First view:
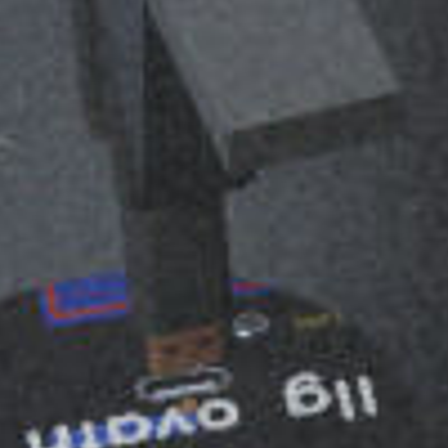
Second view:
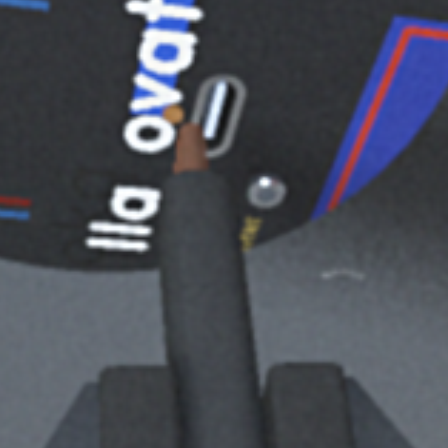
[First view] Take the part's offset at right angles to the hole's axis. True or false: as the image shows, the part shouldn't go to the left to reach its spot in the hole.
False
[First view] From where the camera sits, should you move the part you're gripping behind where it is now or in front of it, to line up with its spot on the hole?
Behind
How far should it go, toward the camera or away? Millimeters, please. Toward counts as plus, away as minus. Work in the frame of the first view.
-2.8 mm
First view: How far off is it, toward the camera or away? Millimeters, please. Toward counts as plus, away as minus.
+2.8 mm
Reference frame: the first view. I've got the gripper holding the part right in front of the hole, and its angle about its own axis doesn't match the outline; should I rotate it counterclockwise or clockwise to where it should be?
Rotate it 7.7° clockwise.
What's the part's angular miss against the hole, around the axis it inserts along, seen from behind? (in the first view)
7.7 degrees counterclockwise
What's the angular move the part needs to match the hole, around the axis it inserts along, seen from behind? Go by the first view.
7.7 degrees clockwise
